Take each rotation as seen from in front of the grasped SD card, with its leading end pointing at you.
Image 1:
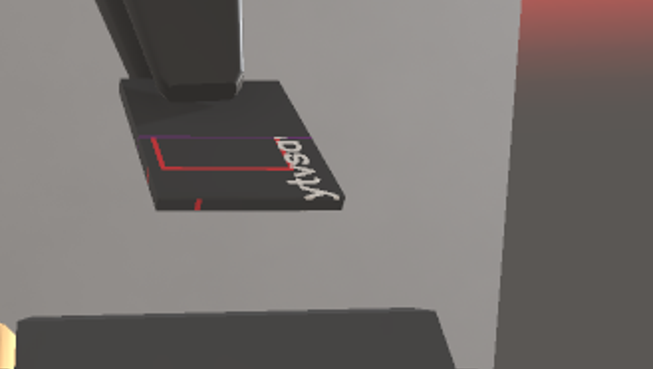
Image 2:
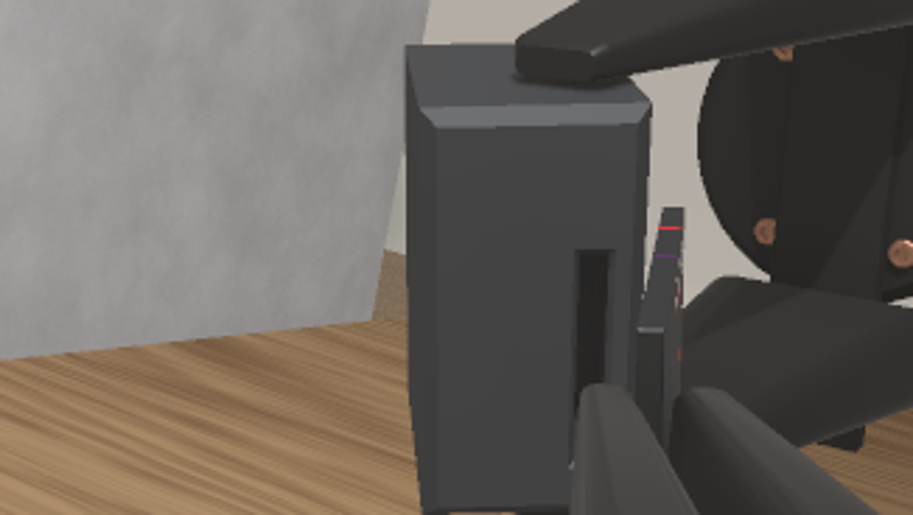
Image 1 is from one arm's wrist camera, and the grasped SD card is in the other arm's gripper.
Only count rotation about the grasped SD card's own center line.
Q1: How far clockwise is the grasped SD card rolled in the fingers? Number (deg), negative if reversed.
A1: 5
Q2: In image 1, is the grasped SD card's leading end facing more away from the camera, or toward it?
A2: toward
